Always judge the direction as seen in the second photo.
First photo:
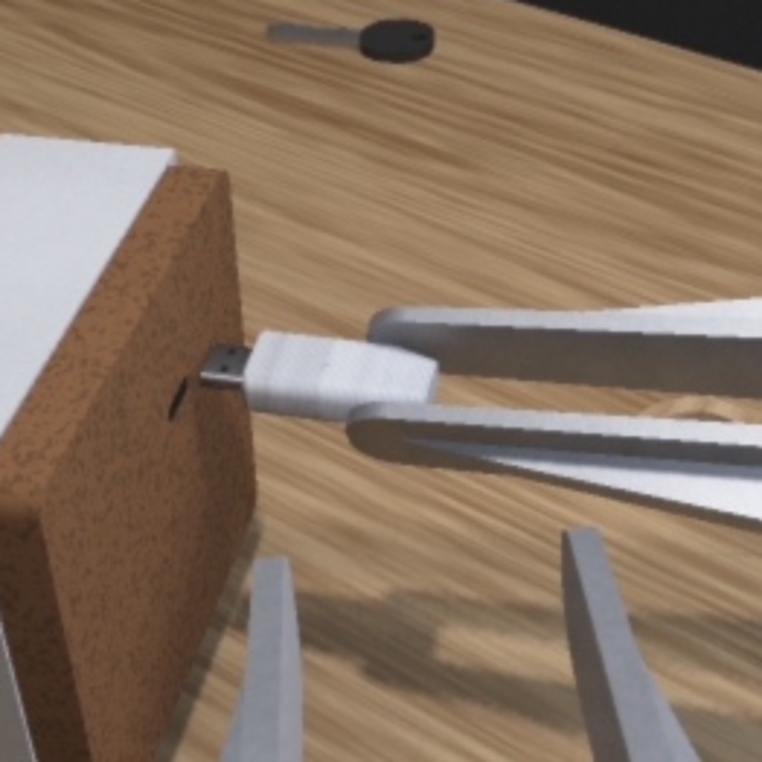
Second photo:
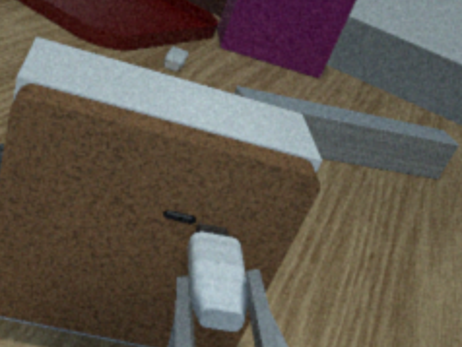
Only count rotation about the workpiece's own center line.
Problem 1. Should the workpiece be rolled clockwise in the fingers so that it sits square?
no

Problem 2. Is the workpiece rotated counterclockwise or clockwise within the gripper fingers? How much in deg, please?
clockwise, 20°
